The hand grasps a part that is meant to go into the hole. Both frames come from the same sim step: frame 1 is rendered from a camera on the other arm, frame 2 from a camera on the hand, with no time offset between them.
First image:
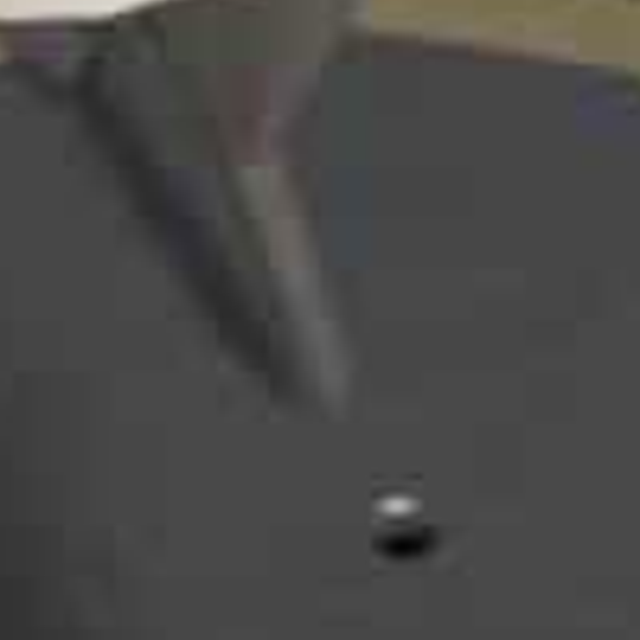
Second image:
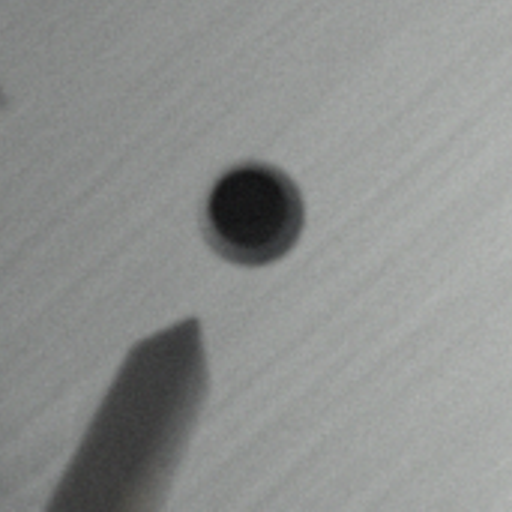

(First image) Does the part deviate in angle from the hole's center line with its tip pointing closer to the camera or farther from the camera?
Closer
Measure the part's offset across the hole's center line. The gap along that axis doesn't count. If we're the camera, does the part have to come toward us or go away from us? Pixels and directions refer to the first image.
toward us
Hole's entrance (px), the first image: [403, 528]
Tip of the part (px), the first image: [344, 433]
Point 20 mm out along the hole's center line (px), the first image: [409, 361]
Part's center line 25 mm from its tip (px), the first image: [256, 177]
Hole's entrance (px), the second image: [250, 213]
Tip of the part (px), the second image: [194, 321]
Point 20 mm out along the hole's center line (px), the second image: [326, 394]
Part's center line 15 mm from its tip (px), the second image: [128, 461]
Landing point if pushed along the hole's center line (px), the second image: [168, 236]
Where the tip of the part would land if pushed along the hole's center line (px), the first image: [342, 516]
